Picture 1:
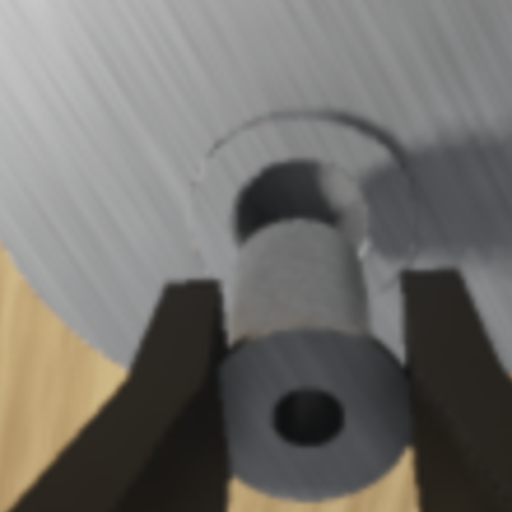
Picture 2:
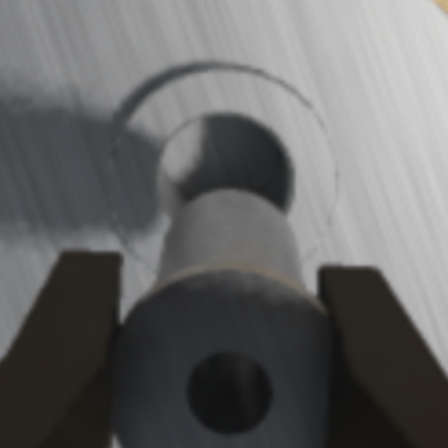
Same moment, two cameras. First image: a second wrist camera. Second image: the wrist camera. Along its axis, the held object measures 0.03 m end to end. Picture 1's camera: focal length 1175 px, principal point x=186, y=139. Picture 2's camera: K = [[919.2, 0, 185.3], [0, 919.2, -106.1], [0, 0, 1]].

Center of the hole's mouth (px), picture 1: x=302, y=222
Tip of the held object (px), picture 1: x=298, y=277
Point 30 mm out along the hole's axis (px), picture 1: x=300, y=334
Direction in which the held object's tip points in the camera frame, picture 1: [0.05, -0.41, 0.91]
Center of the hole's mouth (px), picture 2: x=223, y=182
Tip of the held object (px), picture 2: x=230, y=258
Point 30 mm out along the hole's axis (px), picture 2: x=233, y=271
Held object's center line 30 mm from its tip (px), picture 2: x=229, y=391
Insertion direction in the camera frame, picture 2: [0.00, -0.03, 1.00]
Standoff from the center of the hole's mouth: 20.3 mm
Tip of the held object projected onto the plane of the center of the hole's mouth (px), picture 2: x=223, y=200
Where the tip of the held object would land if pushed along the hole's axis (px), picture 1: x=299, y=207
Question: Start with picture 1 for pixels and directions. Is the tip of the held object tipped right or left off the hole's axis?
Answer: Left
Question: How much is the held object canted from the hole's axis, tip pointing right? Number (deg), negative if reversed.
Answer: -3
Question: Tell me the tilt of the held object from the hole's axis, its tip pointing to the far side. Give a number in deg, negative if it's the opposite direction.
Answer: 0
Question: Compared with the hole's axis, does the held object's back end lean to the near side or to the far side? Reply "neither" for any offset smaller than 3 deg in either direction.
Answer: neither
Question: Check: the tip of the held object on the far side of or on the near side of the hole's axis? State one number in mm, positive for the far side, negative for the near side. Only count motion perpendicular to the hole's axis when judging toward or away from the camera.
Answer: -2.6
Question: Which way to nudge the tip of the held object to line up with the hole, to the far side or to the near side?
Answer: Far side
